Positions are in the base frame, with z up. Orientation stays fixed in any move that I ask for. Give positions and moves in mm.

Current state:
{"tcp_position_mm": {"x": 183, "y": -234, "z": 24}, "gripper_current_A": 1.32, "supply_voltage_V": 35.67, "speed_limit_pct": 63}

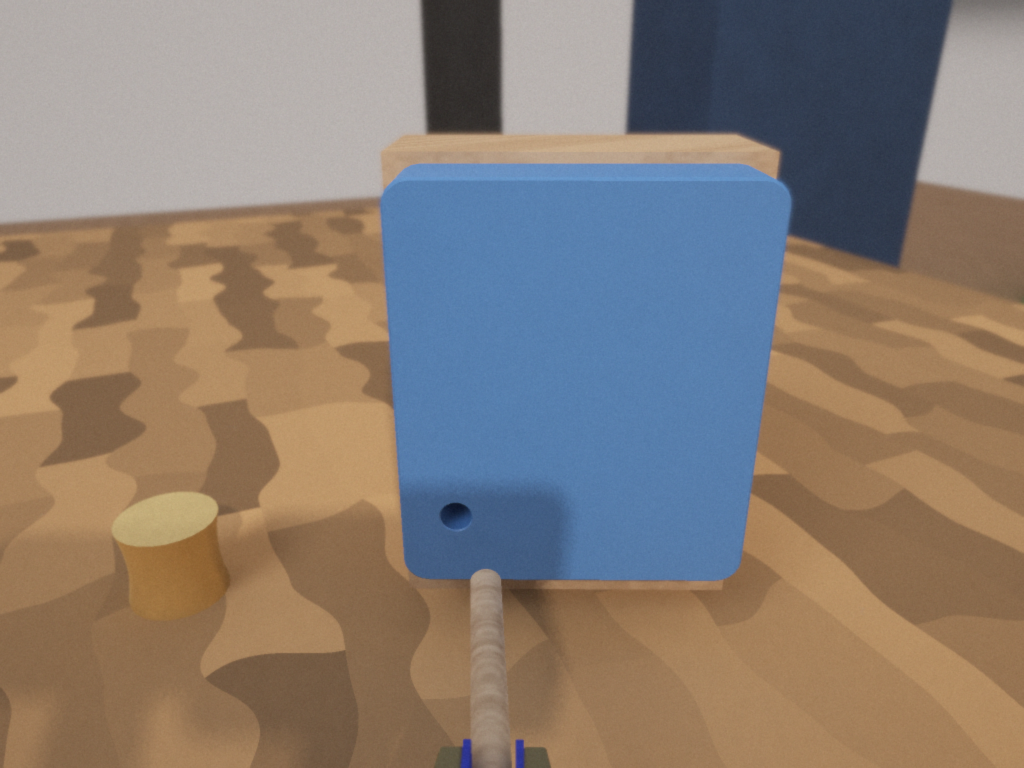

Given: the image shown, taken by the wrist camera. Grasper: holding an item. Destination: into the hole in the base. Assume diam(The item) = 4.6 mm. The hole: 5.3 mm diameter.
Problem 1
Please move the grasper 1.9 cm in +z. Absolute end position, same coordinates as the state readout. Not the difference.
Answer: {"x": 183, "y": -234, "z": 43}
